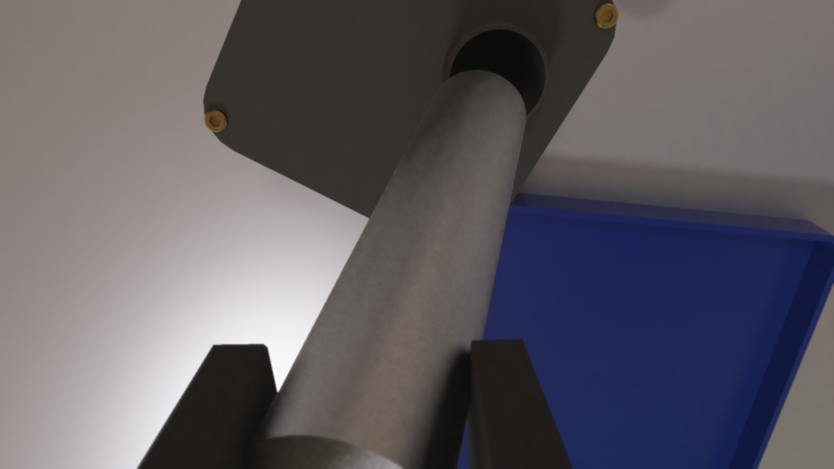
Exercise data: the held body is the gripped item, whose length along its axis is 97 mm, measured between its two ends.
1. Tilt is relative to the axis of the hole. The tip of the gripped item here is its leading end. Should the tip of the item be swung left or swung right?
It should be swung left.
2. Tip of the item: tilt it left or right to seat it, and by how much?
Left by 14°
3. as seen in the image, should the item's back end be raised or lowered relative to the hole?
it should be raised.
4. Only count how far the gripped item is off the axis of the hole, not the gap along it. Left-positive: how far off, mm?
4.8 mm
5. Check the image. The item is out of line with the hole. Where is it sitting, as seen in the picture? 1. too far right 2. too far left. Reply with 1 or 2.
2
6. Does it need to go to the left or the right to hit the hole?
right
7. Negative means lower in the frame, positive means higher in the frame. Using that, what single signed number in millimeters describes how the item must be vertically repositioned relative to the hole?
+7.6 mm
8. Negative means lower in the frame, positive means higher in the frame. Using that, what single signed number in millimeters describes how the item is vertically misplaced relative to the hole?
-7.6 mm
